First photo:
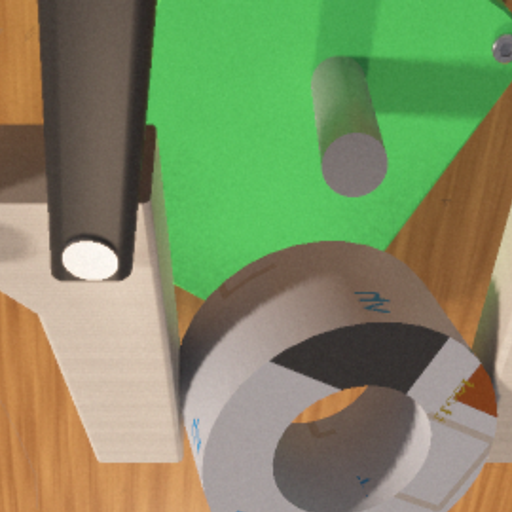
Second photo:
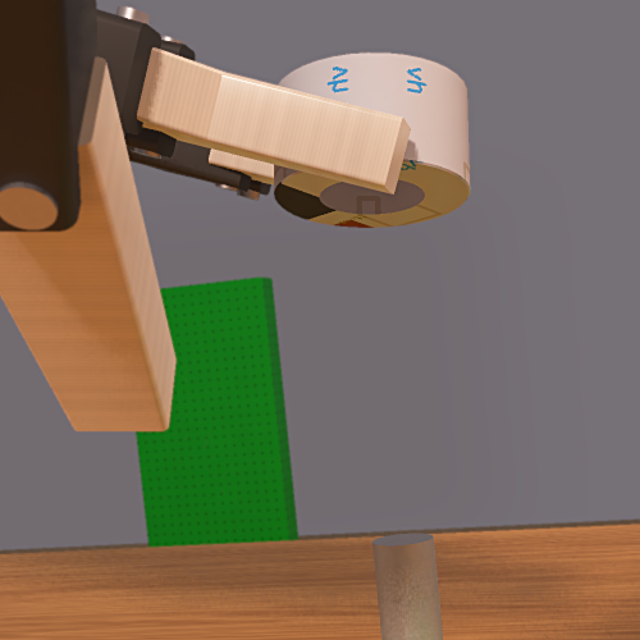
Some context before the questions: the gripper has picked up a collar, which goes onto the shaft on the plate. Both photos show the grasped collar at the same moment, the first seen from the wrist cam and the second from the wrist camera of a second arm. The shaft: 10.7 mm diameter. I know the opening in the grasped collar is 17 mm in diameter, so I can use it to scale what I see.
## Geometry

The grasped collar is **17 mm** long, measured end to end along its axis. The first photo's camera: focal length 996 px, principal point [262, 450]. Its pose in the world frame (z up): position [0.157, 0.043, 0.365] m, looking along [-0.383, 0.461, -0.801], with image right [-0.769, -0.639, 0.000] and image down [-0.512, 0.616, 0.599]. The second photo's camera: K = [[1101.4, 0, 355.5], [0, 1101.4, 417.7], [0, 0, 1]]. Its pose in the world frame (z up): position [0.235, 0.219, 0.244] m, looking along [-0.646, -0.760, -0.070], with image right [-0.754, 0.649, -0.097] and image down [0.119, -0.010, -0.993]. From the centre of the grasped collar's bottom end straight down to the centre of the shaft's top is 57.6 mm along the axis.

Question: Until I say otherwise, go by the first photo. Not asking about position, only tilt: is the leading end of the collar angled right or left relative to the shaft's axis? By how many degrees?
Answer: Left, 13°

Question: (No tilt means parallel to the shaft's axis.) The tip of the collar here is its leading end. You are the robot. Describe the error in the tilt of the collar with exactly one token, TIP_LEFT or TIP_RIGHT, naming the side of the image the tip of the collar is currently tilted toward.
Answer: TIP_LEFT

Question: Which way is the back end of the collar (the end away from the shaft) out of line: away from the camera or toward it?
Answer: Away from the camera

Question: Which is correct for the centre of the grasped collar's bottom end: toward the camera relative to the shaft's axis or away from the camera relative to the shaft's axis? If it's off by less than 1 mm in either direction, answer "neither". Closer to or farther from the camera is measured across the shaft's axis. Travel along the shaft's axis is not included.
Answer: neither

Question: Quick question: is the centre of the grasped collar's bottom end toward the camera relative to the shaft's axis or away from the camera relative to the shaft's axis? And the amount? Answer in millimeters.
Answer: 0 mm

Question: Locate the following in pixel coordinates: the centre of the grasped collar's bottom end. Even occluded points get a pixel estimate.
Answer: [309, 364]

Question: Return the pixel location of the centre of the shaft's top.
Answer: [354, 165]

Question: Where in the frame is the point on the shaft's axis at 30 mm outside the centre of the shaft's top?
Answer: [370, 246]

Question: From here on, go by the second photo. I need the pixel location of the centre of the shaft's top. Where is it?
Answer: [402, 539]

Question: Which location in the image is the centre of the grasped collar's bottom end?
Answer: [372, 197]

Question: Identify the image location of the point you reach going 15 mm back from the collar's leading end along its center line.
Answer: [370, 108]

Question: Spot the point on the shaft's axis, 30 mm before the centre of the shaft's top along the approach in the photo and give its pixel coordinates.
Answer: [386, 366]

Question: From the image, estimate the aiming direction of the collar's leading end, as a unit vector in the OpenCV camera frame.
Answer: [0.01, 0.99, -0.15]

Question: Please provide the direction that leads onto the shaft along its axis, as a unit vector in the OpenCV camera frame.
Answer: [0.10, 0.99, 0.07]

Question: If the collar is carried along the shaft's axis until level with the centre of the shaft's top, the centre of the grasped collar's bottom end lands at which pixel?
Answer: [405, 549]

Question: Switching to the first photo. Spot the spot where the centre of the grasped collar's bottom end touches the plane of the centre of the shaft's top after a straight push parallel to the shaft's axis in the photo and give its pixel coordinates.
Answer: [296, 175]

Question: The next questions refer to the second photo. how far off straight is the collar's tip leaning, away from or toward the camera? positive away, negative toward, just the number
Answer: -13°
